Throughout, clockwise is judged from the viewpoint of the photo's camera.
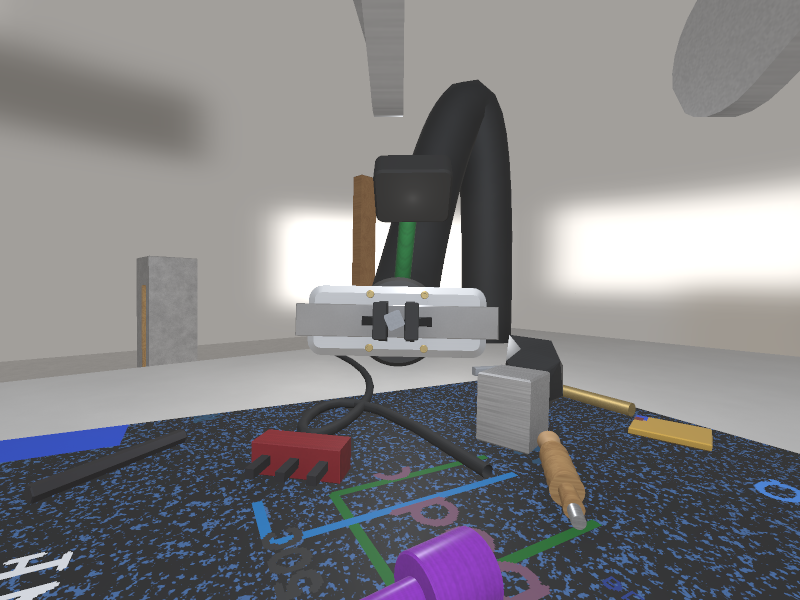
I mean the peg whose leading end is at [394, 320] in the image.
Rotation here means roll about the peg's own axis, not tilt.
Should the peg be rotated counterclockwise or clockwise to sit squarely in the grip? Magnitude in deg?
clockwise, 24°
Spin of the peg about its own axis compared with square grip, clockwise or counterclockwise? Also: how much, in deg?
counterclockwise, 24°
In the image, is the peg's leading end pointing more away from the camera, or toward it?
toward
